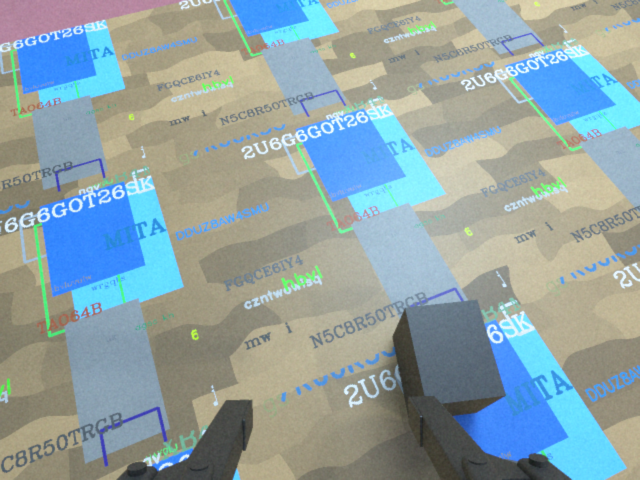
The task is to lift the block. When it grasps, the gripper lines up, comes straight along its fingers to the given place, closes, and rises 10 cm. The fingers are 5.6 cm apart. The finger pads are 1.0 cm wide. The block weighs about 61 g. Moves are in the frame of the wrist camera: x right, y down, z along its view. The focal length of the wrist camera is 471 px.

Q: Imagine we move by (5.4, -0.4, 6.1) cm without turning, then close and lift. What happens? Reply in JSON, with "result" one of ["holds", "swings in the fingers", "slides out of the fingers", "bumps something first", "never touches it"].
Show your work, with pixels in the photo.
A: Open fingertips: (381, 359) and (495, 357)
Their height above the table: 2.2 cm
Way in: clear.
The fingers overlap it by 2.7 cm from their tips.
Width at the pads: 3.5 cm
Once gripped, the pads press on it head-on.
Weight: about 61 g
Center of mass: (442, 362)
The pads can hold that.
Answer: {"result": "holds"}
